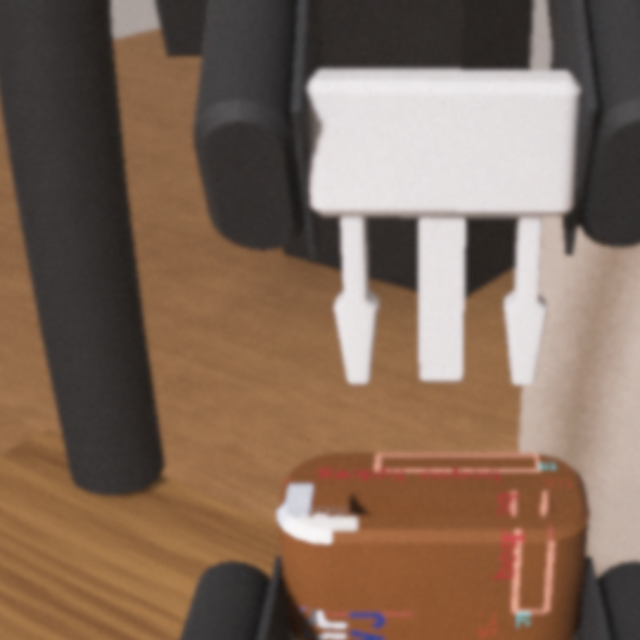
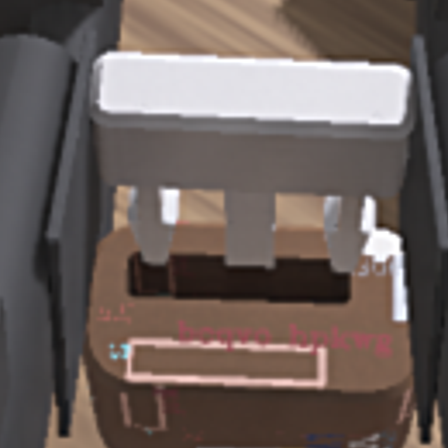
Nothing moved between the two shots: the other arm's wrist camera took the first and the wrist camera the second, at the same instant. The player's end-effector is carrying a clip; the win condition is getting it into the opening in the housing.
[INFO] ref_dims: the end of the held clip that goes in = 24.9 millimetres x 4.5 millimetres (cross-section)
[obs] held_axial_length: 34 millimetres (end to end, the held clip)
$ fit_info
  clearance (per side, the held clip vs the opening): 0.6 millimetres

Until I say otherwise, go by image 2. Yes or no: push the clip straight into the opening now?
No. Shift the clip 1 mm left and 4 mm away from the camera. Then guide it straight in.
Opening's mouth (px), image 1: [450, 503]
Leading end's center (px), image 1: [440, 375]
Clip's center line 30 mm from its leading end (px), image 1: [442, 118]
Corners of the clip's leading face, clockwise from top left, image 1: [350, 366], [531, 368], [533, 383], [348, 382]
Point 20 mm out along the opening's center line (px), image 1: [452, 358]
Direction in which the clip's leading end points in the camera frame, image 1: [0.00, 0.83, 0.56]
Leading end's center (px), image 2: [250, 247]
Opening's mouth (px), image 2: [239, 278]
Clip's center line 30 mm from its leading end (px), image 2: [252, 113]
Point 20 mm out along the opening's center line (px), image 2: [239, 201]
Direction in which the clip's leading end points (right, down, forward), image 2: [-0.02, 0.52, 0.86]
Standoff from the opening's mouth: 16 mm
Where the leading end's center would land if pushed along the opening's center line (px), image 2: [249, 307]
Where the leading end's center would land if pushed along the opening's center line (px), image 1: [440, 488]
